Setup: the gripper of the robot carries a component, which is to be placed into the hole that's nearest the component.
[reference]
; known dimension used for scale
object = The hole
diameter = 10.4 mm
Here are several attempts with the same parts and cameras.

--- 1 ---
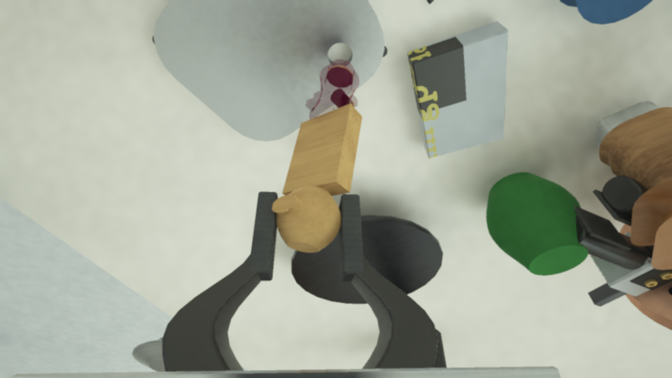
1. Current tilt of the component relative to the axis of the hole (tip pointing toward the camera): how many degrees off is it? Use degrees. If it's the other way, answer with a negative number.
17
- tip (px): (341, 69)
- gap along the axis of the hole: 13 mm

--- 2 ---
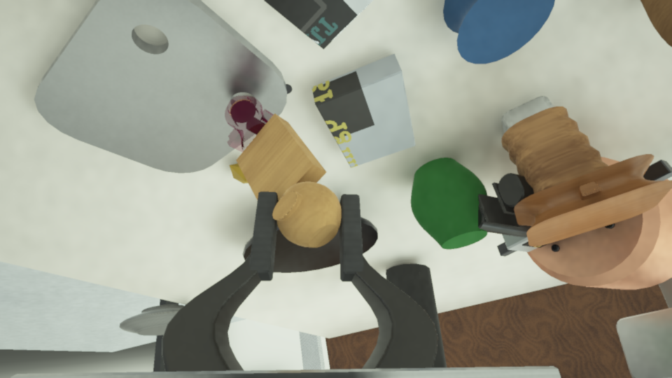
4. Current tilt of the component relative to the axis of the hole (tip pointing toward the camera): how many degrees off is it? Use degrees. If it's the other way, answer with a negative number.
-13
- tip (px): (239, 106)
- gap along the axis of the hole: 3 mm

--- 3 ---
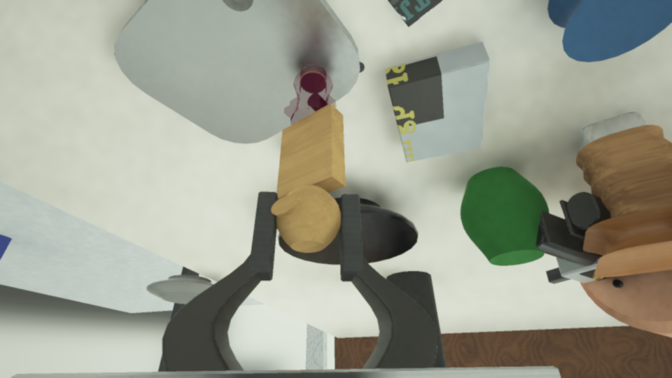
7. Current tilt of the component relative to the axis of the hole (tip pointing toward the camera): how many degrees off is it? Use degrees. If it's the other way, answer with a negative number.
0
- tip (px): (313, 75)
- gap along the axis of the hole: 0 mm

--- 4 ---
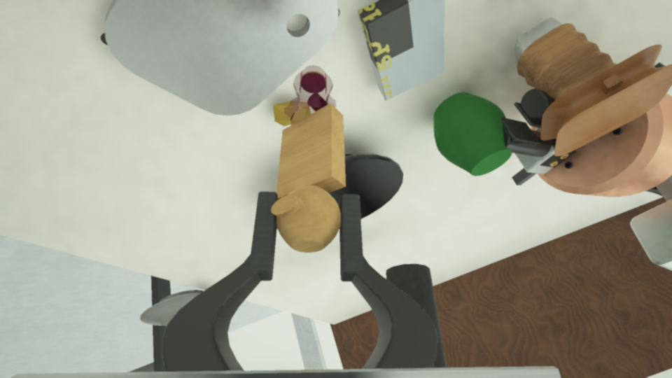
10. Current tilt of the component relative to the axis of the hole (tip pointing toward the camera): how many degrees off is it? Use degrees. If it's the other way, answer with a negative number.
-5
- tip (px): (313, 75)
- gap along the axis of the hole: 29 mm

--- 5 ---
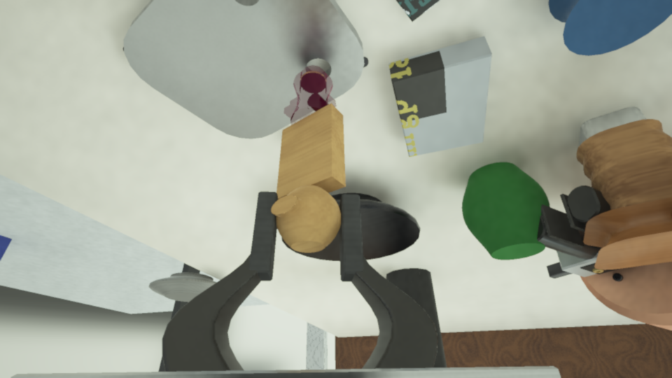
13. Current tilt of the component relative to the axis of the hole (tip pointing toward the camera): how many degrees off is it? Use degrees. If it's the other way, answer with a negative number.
0
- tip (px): (313, 75)
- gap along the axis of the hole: 4 mm

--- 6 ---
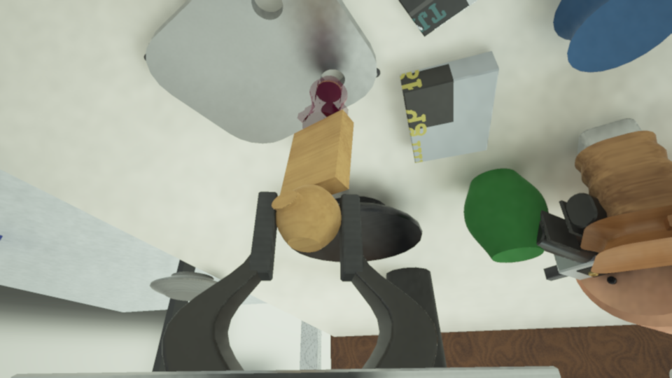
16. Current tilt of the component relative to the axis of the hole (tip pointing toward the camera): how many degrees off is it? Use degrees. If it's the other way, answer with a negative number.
-5
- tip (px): (329, 85)
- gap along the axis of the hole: 5 mm
